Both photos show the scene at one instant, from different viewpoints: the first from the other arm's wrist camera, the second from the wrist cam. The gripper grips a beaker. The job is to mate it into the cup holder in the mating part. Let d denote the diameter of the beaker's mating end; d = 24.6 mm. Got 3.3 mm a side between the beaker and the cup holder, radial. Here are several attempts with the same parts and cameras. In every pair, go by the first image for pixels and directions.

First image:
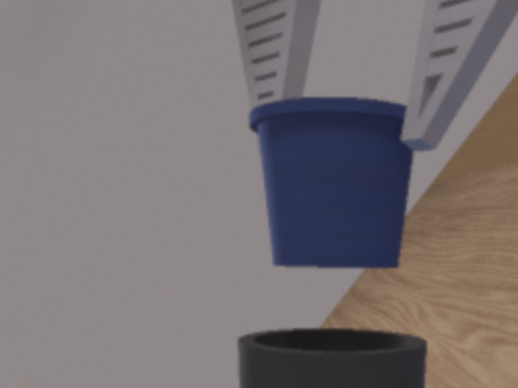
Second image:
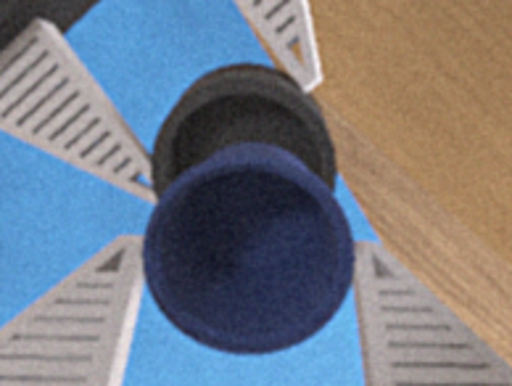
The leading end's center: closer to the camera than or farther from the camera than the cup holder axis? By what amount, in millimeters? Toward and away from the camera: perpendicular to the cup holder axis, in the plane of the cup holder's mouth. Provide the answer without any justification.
3.7 mm farther
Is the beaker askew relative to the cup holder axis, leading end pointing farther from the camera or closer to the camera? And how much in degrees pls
0°
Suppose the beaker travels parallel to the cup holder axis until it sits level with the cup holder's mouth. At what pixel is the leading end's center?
(335, 336)
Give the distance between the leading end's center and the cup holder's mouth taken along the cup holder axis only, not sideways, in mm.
13.7

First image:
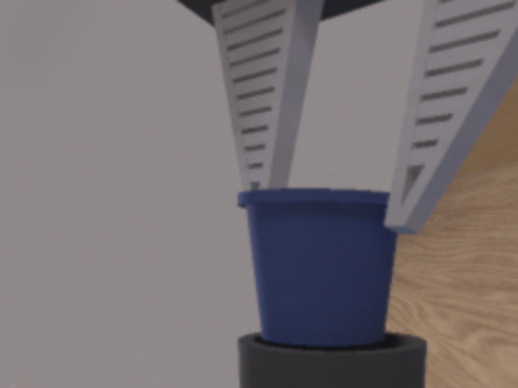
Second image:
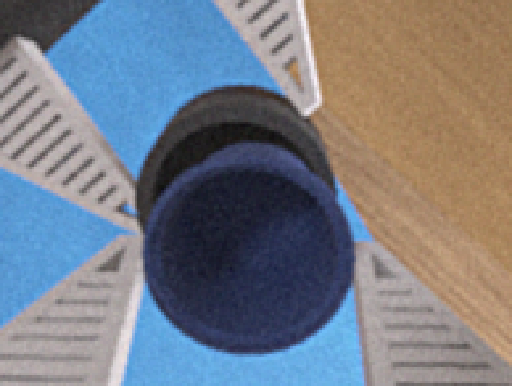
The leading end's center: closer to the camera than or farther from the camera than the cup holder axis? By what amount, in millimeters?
2.4 mm farther
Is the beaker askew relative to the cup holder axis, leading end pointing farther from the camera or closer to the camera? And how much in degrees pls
0°
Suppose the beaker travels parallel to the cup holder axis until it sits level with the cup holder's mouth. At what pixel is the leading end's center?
(323, 337)
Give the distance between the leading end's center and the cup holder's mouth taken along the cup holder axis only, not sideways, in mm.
0.2

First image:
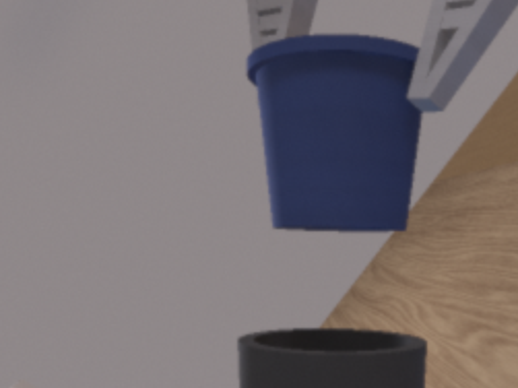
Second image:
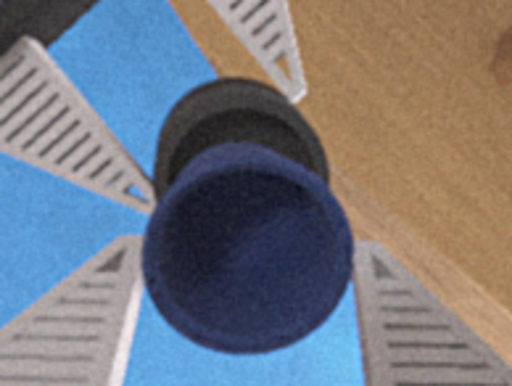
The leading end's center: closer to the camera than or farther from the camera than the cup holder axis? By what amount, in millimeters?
2.1 mm closer
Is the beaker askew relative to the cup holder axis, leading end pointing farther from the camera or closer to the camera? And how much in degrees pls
0°
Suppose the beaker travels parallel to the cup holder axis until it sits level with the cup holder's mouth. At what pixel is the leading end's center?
(338, 340)
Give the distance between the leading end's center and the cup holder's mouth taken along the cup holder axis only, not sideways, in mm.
20.5

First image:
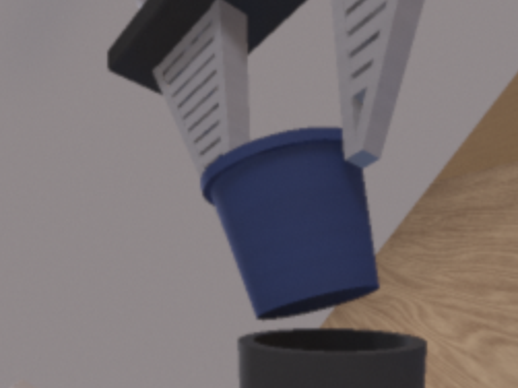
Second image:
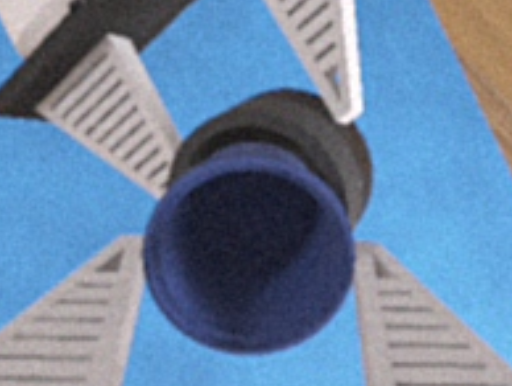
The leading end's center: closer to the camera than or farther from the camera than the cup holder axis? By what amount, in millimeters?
0.1 mm farther
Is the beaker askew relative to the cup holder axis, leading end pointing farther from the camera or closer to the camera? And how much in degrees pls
11° closer
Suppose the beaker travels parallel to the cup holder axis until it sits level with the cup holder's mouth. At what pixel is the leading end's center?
(318, 338)
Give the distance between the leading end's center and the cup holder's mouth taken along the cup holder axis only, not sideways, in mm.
6.8
